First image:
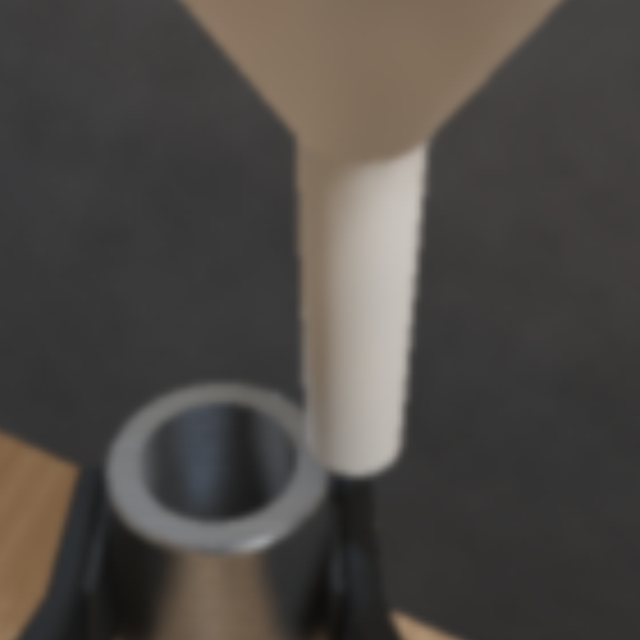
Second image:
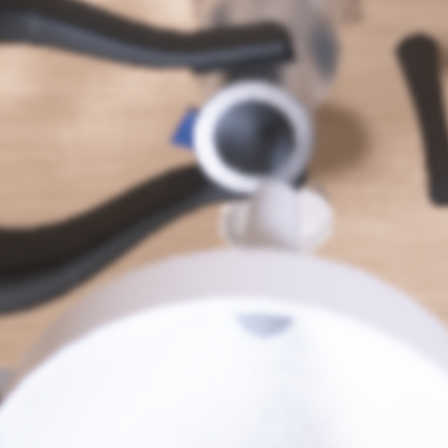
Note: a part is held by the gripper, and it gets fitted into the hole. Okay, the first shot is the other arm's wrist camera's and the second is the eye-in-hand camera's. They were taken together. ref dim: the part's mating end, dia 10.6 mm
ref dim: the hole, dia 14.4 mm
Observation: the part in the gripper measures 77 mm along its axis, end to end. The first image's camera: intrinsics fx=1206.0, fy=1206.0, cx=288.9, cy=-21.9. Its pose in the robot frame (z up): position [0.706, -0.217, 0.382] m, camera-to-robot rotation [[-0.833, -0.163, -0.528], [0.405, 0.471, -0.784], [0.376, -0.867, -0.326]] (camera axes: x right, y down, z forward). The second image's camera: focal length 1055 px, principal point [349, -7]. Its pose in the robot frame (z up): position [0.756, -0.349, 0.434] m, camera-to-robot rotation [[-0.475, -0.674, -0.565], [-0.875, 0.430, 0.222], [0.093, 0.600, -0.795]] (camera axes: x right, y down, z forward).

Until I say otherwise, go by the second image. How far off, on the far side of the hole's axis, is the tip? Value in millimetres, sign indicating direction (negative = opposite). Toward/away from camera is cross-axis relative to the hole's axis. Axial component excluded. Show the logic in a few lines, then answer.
The second image: tip at [274, 204], hole at [253, 138]
The first image: tip at [353, 439], hole at [218, 459]
Let g be the gap along the axis, d the offset away from the second image's camera, and s the offset to the right in the second image
s ≈ 4.7 mm
In the second image it looks 10.5 mm out along the axis: 0.39 g + 0.92 d - 0.03 s = 10.5
In the first image it looks 1.0 mm out along the axis: 0.71 g - 0.2 d + 0.67 s = 1.0
Solving: g = 0.2 mm, d = 11.5 mm
=> 11.5

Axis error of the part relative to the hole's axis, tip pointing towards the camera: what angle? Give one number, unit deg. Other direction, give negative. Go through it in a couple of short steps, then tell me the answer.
If it were straight, the part would be seen about 27° from end-on
It's seen about 27° from end-on
Its rear end leans 27 - 27 = 0°
=> 0

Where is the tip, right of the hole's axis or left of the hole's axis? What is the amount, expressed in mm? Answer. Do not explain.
4.7 mm right
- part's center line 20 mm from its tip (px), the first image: [358, 259]
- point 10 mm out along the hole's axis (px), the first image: [215, 371]
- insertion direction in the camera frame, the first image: [0.00, 0.92, 0.39]
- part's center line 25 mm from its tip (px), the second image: [266, 281]
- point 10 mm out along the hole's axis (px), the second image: [249, 163]
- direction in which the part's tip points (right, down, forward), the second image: [-0.03, -0.26, 0.97]
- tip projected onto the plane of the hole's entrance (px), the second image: [274, 204]
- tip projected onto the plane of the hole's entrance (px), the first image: [353, 440]

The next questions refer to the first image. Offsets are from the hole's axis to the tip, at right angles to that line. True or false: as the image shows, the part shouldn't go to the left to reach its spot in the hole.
False

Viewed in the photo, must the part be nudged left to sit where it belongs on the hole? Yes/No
Yes
